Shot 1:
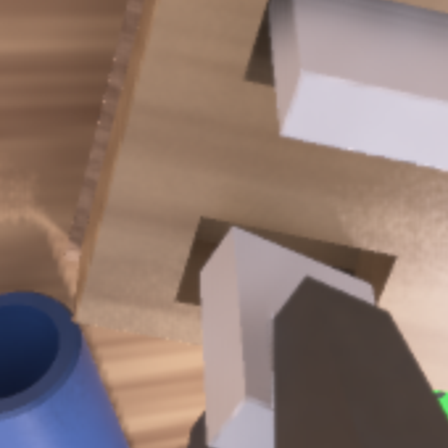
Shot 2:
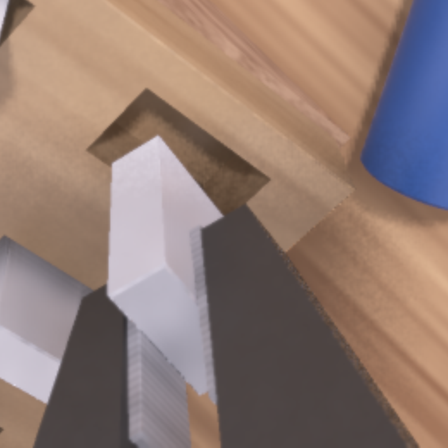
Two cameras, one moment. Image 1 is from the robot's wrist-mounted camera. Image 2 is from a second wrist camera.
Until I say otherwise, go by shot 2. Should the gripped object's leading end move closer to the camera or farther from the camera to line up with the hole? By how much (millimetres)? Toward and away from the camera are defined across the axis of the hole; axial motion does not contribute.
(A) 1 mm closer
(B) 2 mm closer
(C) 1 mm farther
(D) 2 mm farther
B
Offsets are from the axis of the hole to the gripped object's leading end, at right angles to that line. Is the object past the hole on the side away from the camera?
Yes
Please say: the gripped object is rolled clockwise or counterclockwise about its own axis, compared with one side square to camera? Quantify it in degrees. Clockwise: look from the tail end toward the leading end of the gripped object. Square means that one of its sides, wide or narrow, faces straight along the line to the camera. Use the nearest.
Counterclockwise, 30.4°
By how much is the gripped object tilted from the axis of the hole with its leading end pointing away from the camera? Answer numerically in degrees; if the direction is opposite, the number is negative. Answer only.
+1.3
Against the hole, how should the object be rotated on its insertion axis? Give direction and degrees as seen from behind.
Anticlockwise 14.8°
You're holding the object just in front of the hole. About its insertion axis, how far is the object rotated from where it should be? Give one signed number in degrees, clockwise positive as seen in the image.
+14.8°
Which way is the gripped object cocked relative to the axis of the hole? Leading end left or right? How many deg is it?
Right, 0.8°
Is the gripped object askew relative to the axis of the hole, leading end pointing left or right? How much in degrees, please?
Right, 0.8°
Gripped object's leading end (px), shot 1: (285, 277)
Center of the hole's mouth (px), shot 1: (284, 278)
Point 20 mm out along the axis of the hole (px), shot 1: (295, 401)
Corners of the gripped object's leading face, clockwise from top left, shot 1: (232, 224), (371, 283), (336, 327), (199, 271)
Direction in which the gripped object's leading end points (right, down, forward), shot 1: [-0.02, -0.55, 0.83]
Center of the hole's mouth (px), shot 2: (180, 165)
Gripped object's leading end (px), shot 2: (173, 194)
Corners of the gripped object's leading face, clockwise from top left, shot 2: (112, 162), (158, 134), (231, 225), (186, 250)
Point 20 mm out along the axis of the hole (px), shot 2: (191, 260)
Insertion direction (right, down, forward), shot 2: [-0.06, -0.43, 0.90]
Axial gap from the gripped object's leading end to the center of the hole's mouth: 3 mm
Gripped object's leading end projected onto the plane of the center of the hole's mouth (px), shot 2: (171, 180)
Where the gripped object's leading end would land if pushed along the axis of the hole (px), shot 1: (284, 259)
